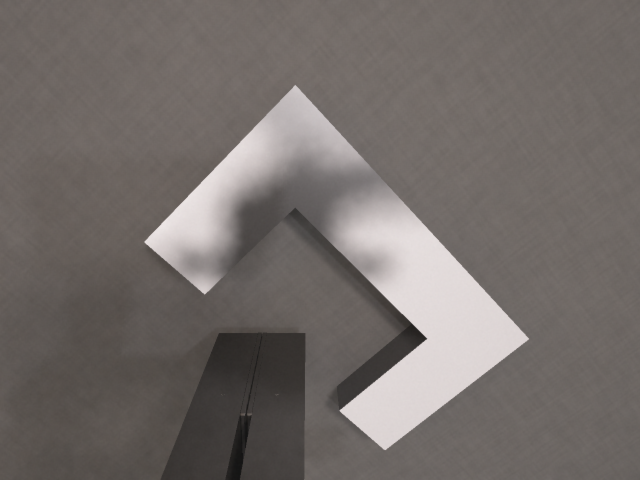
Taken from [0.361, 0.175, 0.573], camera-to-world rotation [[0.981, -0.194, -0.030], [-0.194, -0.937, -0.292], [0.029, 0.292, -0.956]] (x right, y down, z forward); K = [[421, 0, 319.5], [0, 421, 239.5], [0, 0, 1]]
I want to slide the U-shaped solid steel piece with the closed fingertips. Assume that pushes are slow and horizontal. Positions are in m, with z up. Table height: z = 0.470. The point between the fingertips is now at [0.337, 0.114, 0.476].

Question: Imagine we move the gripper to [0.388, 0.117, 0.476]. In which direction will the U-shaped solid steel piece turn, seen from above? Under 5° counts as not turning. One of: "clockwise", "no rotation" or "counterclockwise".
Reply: counterclockwise

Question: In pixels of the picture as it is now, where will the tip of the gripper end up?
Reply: [455, 320]

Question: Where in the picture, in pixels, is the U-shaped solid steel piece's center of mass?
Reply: [359, 271]
